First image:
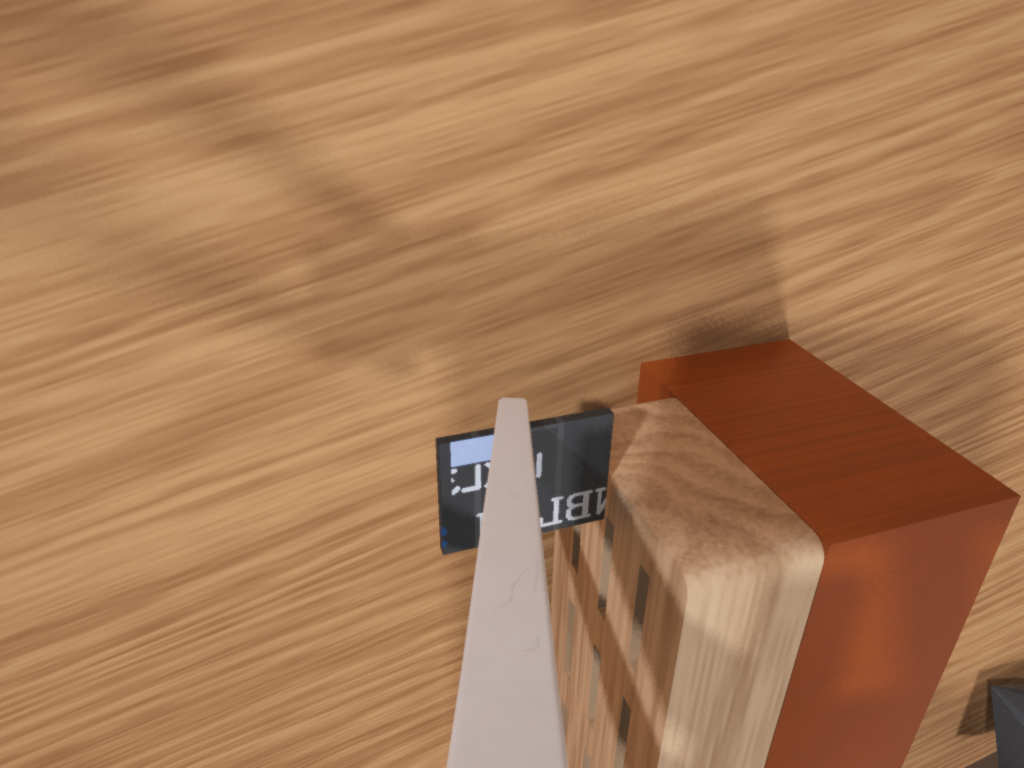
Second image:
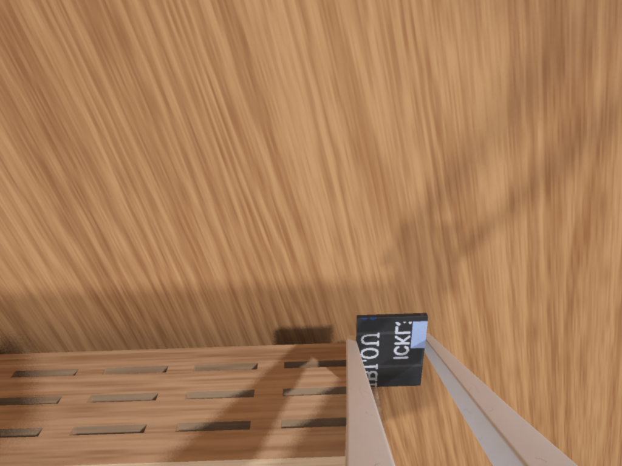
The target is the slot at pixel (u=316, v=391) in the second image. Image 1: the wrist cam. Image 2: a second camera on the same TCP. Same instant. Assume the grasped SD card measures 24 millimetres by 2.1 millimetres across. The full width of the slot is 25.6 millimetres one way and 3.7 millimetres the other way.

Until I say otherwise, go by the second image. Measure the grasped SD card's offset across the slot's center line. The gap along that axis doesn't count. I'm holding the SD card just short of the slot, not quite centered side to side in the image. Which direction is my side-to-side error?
Rightward.
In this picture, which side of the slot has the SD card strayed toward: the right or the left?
It has strayed toward the right.
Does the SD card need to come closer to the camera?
Yes.
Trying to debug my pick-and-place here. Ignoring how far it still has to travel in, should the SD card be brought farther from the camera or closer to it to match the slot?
Closer
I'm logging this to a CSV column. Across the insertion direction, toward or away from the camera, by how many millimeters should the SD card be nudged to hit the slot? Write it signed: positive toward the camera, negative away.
3.1
